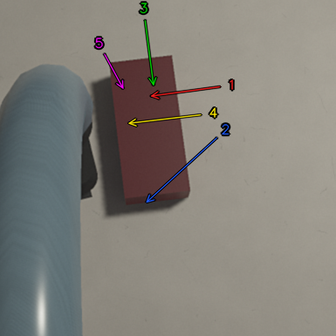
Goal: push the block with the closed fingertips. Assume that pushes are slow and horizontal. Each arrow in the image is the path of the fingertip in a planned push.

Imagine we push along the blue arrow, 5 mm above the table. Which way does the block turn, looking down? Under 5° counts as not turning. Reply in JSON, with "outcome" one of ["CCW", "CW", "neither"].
{"outcome": "CW"}
